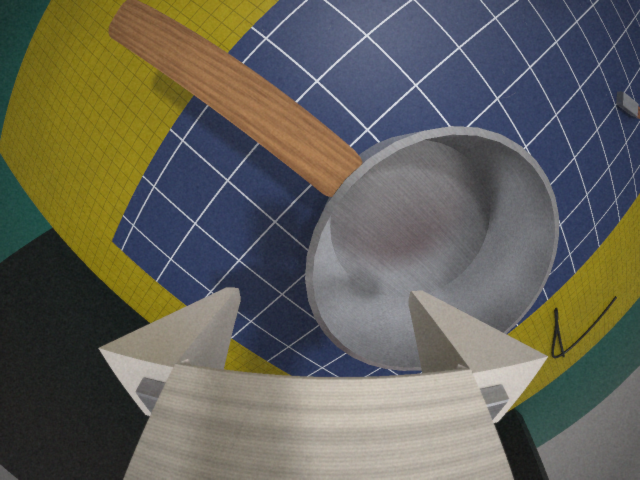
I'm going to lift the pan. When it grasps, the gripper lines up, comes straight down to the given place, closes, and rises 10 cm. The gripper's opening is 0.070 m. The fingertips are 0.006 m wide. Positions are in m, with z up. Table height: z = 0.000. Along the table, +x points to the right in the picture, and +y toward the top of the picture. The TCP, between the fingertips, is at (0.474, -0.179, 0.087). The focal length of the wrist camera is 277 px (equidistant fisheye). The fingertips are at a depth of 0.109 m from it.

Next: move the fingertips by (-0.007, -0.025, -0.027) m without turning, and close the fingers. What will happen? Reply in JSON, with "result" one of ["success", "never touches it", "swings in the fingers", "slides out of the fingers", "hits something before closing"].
{"result": "swings in the fingers"}

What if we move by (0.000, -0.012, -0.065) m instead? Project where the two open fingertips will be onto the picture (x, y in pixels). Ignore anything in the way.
(270, 247) and (380, 249)

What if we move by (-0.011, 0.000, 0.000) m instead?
(214, 291) and (382, 297)

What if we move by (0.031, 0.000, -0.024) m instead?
(316, 265) and (453, 265)

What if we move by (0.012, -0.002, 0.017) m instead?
(259, 326) and (447, 325)

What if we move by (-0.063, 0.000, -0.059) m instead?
(174, 234) and (277, 235)

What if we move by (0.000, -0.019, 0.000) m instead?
(246, 326) and (401, 329)

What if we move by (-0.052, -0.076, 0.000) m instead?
(184, 383) and (294, 397)

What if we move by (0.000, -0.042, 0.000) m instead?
(253, 358) and (393, 361)
